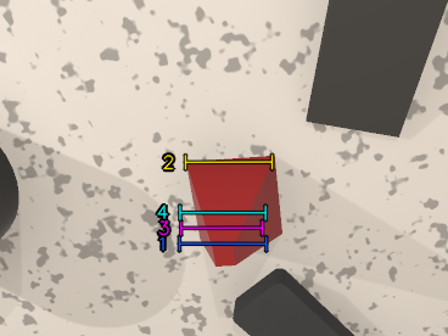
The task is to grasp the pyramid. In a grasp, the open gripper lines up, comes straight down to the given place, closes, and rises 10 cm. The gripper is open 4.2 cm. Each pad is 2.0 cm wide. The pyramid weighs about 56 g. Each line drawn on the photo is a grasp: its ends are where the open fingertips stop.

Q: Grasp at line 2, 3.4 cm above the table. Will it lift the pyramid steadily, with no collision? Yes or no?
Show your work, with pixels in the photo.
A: Open fingertips: [185, 162] and [272, 161]
Way in: clear.
Between the pads: nothing. They close 1.2 cm to the side of it.
Answer: No
